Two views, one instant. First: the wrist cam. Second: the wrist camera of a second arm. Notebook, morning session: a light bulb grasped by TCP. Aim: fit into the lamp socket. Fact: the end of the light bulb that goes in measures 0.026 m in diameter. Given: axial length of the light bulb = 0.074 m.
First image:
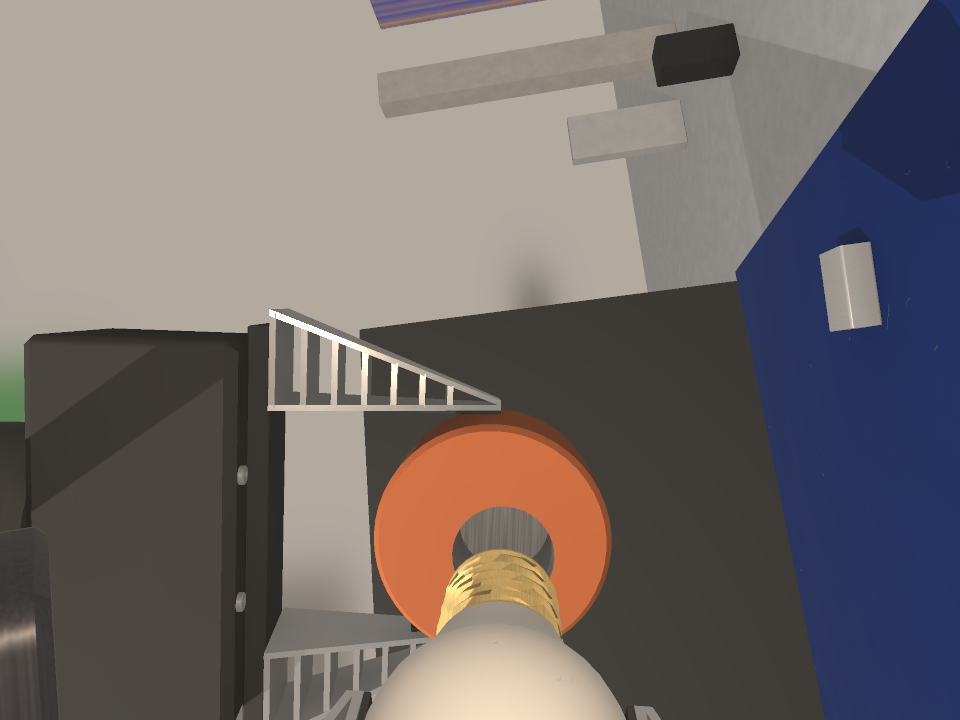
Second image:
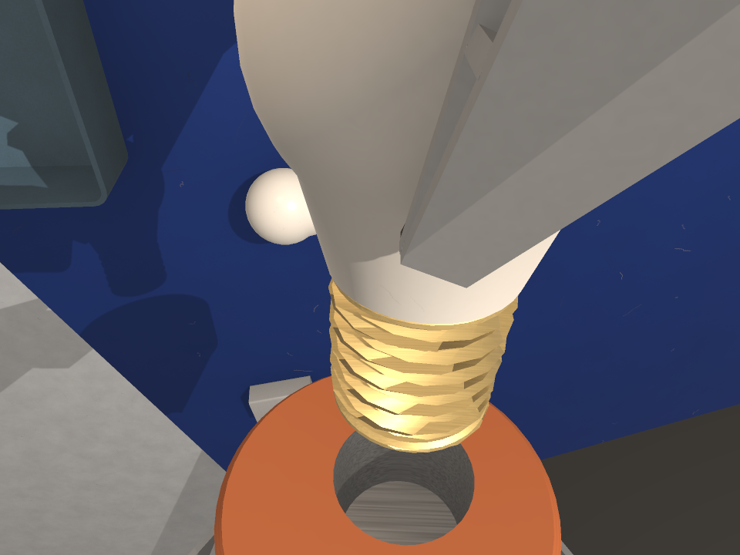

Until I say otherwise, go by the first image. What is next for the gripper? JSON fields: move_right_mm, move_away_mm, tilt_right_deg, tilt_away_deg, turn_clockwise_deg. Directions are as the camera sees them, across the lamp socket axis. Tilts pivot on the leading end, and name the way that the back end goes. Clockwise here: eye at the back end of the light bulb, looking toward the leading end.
{"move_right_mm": 0.3, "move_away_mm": -0.2, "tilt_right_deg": 0, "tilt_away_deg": -2, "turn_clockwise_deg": 0}

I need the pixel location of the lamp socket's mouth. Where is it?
(503, 556)

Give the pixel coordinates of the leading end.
(500, 599)

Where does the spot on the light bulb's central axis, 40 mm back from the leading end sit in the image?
(497, 715)

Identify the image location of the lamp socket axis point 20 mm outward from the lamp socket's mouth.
(502, 588)

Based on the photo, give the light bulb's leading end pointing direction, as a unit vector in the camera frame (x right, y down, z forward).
[0.05, -0.12, 0.99]

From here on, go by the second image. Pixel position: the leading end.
(409, 387)

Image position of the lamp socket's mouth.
(403, 472)

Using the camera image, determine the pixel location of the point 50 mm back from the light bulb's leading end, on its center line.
(447, 66)

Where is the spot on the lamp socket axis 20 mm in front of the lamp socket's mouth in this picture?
(407, 407)

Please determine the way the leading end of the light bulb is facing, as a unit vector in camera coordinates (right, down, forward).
[-0.03, 0.80, 0.60]

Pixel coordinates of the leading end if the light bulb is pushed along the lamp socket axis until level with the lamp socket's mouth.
(404, 474)

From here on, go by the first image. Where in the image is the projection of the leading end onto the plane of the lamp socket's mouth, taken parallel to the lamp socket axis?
(502, 557)
